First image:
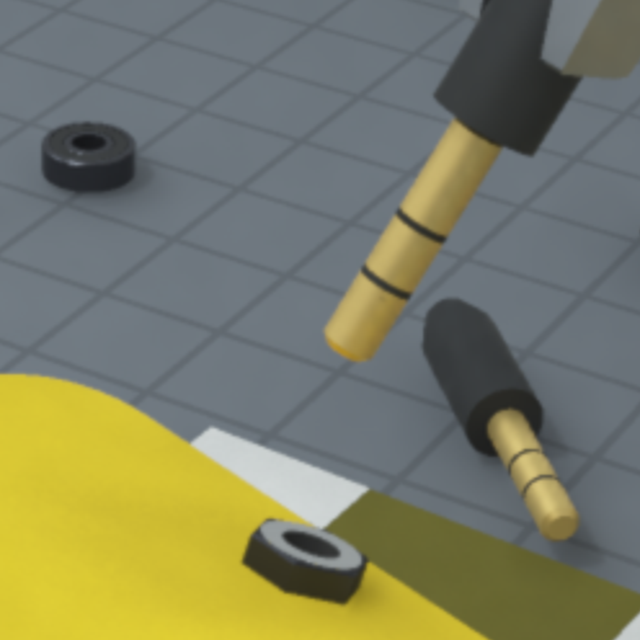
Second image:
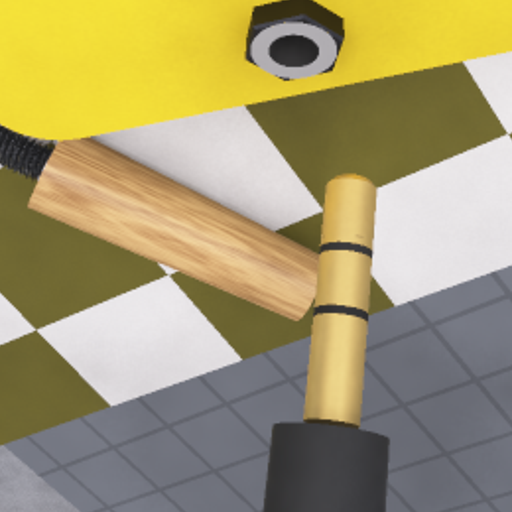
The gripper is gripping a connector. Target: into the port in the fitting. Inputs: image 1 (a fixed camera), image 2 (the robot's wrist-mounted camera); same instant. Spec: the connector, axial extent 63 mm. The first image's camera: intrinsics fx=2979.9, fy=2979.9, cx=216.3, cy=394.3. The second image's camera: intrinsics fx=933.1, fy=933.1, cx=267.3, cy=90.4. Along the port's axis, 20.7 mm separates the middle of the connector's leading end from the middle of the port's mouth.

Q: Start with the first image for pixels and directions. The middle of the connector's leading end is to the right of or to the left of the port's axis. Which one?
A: left

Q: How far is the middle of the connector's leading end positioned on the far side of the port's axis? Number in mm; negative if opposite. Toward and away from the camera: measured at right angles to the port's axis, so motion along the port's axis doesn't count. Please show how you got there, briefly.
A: The first image: tip at (343, 351), port at (311, 544)
The second image: tip at (352, 180), port at (293, 51)
Let g be the gap along the axis, d the offset away from the first image's camera, and s the offset to the right in the first image
s ≈ -3.7 mm
In the first image it looks 21.8 mm out along the axis: 0.95 g + 0.32 d = 21.8
In the second image it looks 7.6 mm across the axis (right is positive): 0.85 d - 0.53 s = 7.6
Solving: g = 20.7 mm, d = 6.6 mm
=> +6.6

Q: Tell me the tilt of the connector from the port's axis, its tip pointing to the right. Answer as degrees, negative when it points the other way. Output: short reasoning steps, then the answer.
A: Tip at (343, 351)
30 mm back along its center line: (483, 125)
If it were straight, that would be at (430, 101)
The difference has a component of 57.6 px to the right
At about 9.12 px/mm, that's 57.6 / 9.12 = 6.3 mm
Its tail end leans asin(6.3 / 30) = 12° that way, so its tip points to the left
=> -12
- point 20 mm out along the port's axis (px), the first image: (368, 382)
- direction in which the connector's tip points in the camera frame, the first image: [-0.50, 0.82, 0.27]
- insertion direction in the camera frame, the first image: [-0.31, 0.91, 0.29]
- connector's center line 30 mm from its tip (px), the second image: (330, 432)
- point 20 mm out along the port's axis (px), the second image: (291, 173)
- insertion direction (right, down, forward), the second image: [0.03, -0.79, 0.61]
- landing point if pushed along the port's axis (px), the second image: (348, 53)
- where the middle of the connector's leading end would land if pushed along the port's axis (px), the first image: (286, 516)
